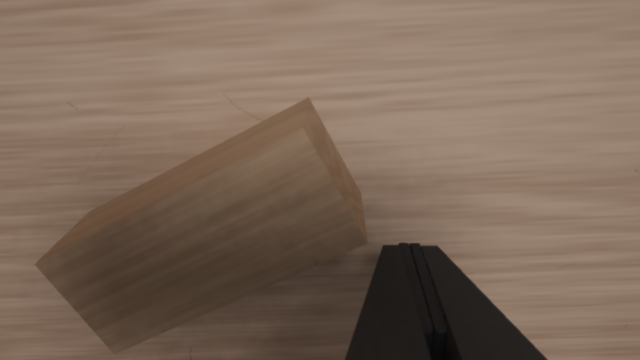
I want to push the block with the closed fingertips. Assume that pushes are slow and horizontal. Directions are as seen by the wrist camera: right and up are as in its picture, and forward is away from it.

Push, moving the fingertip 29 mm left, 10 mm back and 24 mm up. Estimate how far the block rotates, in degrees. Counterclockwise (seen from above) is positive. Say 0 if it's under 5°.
47
